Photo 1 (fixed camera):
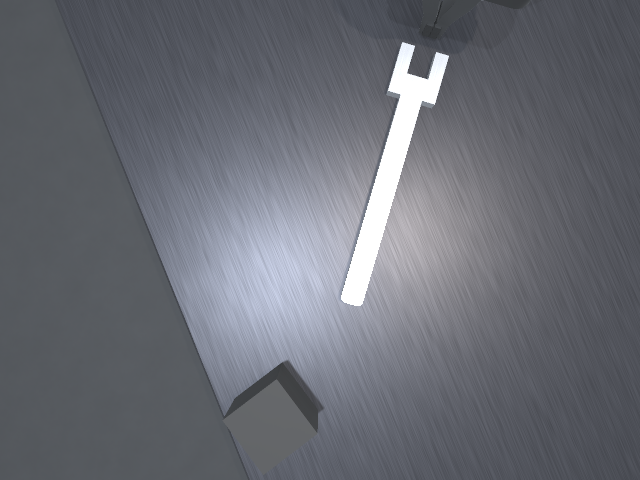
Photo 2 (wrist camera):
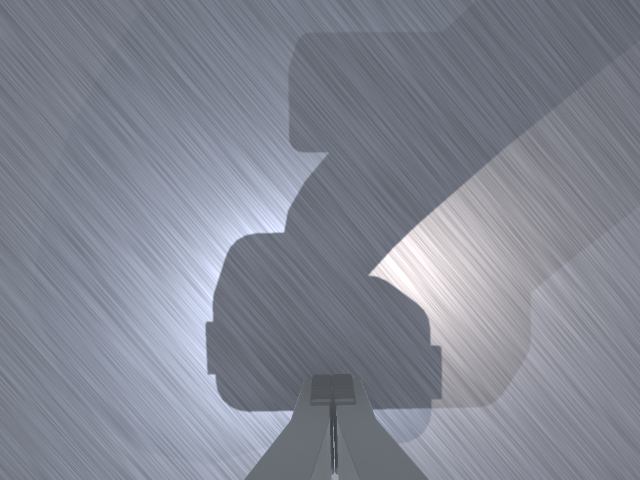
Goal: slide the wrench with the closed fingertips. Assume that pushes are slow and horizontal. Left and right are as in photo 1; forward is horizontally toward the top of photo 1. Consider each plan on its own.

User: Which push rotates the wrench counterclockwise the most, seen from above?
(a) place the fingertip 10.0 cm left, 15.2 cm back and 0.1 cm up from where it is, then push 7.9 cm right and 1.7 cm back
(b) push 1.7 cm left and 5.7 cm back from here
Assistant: (a)

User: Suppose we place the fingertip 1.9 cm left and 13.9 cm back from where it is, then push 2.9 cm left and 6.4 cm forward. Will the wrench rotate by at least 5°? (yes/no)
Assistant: no
